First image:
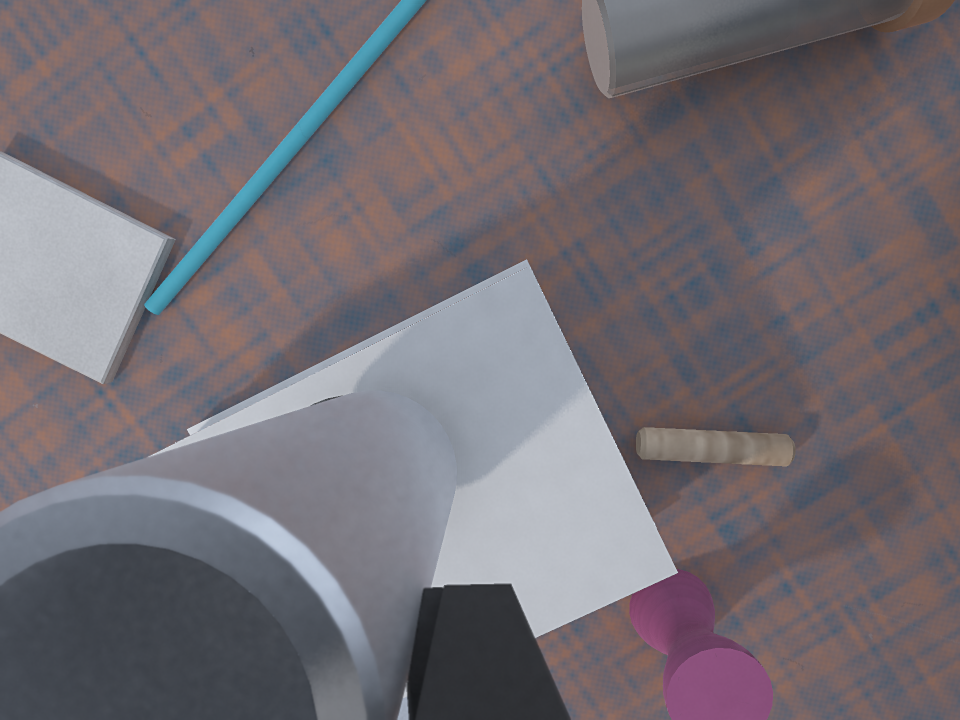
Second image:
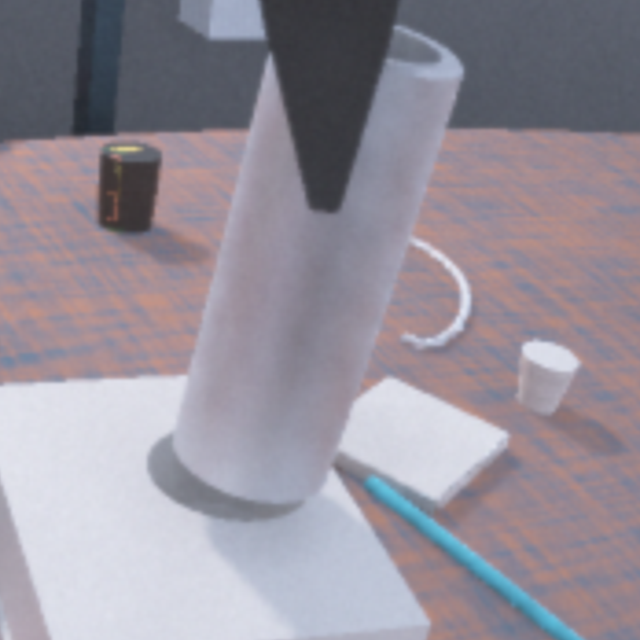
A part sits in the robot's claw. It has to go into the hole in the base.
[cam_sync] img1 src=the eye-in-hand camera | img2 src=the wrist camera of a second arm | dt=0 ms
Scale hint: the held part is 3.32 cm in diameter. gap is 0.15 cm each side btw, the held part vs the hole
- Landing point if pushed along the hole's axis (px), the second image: (244, 490)
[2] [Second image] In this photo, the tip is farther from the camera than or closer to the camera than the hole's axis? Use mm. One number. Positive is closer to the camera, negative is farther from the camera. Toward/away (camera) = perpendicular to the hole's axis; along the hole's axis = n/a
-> 6.3
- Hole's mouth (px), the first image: (353, 478)
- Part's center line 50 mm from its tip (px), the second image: (315, 237)
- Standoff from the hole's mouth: 9.4 mm
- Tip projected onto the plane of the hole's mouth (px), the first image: (381, 461)
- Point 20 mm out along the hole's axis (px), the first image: (330, 510)
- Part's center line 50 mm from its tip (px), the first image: (302, 548)
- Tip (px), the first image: (373, 473)
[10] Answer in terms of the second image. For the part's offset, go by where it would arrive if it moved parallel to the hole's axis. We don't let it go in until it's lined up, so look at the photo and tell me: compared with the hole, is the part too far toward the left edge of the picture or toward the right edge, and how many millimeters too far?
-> Toward the right edge, 3.7 mm
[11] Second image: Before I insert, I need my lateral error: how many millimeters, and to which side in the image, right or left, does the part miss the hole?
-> 3.7 mm, right
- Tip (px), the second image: (250, 453)
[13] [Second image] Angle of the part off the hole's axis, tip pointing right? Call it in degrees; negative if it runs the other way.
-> -6
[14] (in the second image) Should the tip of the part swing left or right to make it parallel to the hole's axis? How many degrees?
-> Right, 6°
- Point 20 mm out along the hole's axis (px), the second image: (243, 391)
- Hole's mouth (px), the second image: (230, 470)
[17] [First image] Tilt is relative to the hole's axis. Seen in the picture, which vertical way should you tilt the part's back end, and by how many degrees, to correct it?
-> Down, 6°
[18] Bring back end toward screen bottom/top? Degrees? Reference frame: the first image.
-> Toward screen bottom, 6°
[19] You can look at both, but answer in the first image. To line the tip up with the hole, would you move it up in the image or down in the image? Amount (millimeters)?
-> Down, 3.9 mm
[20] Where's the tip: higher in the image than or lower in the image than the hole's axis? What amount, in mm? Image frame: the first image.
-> Higher, 3.9 mm
